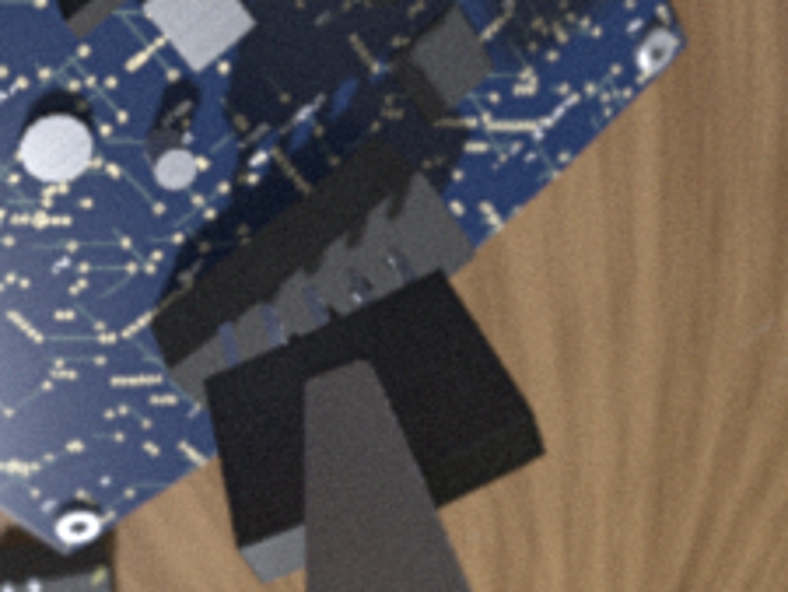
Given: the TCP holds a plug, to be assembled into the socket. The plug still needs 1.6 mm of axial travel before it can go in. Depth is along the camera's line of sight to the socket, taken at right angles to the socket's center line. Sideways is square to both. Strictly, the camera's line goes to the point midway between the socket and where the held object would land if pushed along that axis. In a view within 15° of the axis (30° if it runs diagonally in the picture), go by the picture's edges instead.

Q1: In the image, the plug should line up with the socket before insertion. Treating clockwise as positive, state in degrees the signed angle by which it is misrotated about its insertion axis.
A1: +12°

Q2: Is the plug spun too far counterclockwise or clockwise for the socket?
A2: Clockwise

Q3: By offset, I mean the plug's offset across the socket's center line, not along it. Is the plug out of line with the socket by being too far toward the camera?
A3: Yes

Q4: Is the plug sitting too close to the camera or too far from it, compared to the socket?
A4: Too close
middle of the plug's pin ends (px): (310, 291)
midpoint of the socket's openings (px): (329, 315)
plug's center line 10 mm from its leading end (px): (331, 343)
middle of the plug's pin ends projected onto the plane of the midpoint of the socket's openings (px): (305, 283)
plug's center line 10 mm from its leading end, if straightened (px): (344, 341)
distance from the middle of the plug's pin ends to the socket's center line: 6 mm
